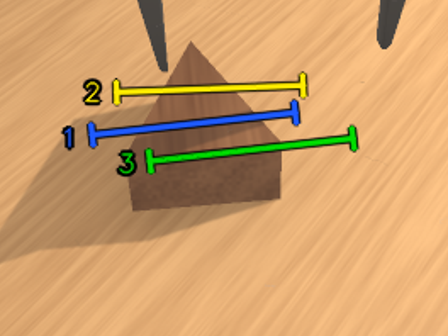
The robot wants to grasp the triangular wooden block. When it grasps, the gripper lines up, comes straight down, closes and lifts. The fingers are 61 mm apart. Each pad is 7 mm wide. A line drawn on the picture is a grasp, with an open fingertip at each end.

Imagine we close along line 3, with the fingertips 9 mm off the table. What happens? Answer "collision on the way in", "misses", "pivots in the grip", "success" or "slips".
collision on the way in
